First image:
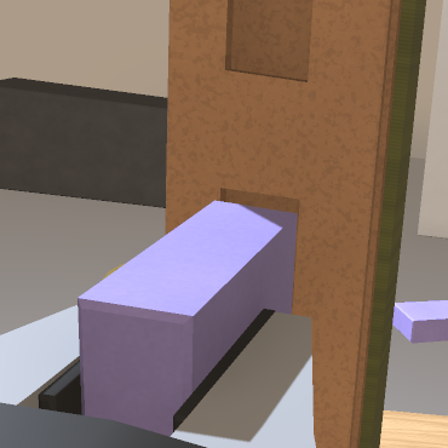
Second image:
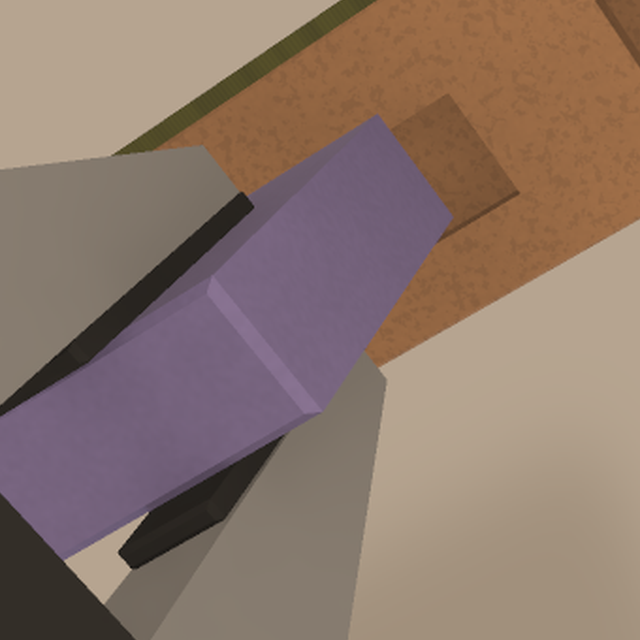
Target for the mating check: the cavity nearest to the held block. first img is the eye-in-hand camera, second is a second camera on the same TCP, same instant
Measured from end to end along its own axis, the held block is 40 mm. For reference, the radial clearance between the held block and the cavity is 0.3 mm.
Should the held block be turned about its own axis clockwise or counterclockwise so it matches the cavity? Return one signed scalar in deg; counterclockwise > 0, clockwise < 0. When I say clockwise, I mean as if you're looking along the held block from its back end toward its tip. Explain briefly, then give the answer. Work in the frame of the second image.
Across its tip, its midline runs from (281, 183) to (348, 269)
Matched to the cavity, that would run from (280, 183) to (348, 269)
So it's rolled about 1° clockwise
=> 1

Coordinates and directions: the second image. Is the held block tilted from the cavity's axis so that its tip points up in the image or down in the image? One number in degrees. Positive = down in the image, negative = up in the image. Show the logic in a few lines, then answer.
Tip at (314, 226)
30 mm back along its center line: (186, 365)
If it were straight, that would be at (164, 371)
The difference has a component of 6.4 px up in the image
At about 11.42 px/mm, that's 6.4 / 11.42 = 0.6 mm
Its back end leans asin(0.6 / 30) = 1° that way, so its tip points down in the image
=> 1

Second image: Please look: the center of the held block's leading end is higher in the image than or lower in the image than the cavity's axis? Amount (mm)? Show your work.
Tip at (314, 226), cavity at (388, 202)
Gap along the axis ≈ 11.9 mm
Pushed straight in, it lands at (358, 185)
Its miss has a component of 16.8 px up in the image
Scale that way ≈ 8.72 px/mm
Offset = 16.8 / 8.72 = 1.9 mm
=> higher, 1.9 mm
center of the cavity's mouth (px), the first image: (256, 270)
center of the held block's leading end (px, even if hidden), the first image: (254, 285)
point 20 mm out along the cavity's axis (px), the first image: (213, 309)
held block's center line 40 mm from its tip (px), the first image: (134, 414)
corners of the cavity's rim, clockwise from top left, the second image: (260, 211), (448, 92), (520, 193), (333, 304)
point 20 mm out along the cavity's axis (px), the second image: (315, 279)
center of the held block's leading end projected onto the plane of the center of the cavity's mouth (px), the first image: (276, 264)
